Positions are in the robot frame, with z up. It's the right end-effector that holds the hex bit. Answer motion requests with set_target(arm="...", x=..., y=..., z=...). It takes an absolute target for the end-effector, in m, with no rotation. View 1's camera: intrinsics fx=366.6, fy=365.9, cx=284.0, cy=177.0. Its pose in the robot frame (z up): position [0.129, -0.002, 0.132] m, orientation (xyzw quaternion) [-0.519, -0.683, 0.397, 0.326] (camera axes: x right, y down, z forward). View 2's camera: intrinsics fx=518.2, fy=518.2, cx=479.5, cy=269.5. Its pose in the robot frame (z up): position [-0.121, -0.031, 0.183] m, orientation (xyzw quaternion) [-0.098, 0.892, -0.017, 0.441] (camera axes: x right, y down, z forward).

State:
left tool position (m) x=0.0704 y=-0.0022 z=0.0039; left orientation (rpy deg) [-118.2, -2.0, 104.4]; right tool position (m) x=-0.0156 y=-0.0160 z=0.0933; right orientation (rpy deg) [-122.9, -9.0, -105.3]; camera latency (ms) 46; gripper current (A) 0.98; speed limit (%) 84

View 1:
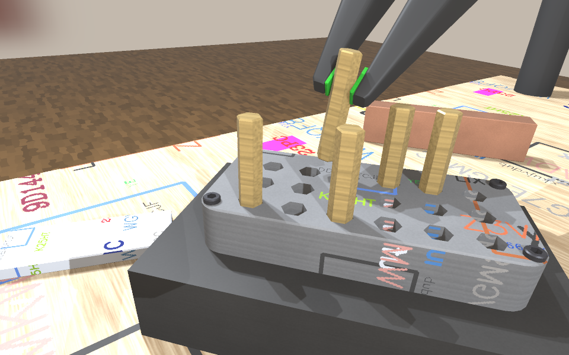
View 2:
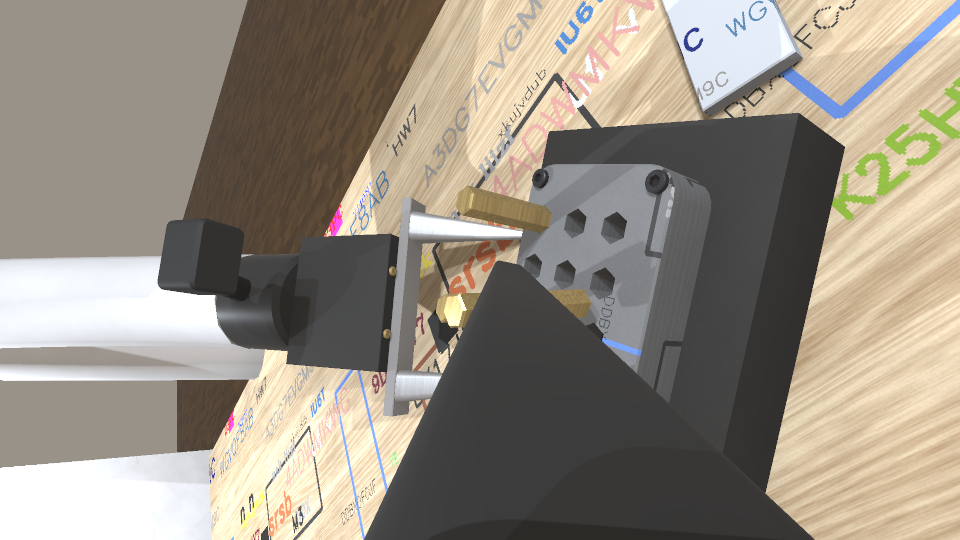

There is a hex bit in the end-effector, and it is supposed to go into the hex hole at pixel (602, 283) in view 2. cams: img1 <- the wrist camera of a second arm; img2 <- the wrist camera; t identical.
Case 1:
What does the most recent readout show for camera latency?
46 ms
